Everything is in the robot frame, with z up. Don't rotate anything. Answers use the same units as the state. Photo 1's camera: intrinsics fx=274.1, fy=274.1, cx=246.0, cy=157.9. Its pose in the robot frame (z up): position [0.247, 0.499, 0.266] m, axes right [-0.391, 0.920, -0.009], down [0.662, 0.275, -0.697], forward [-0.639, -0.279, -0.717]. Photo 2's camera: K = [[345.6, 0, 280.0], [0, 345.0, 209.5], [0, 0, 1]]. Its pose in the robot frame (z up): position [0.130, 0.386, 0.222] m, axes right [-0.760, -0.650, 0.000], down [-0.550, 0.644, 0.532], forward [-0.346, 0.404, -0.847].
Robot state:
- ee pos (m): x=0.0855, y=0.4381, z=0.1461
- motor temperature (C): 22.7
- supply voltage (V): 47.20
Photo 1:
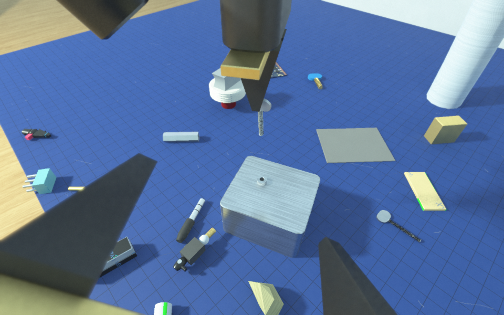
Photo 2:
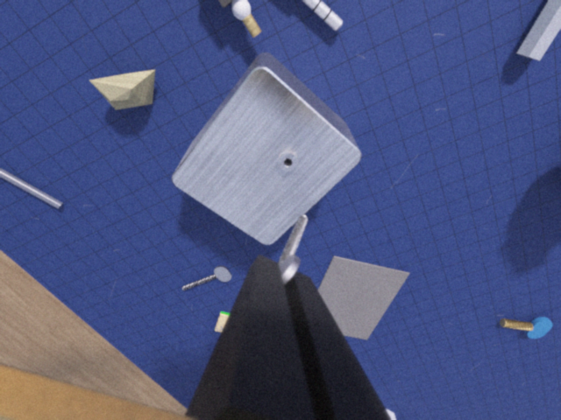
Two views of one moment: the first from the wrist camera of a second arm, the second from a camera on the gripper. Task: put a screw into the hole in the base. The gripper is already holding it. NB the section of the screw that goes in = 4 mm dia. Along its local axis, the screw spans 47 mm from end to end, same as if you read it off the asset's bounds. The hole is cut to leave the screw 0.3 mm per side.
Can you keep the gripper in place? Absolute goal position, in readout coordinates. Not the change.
x=0.0855, y=0.4381, z=0.1461
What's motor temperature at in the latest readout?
22.7 C
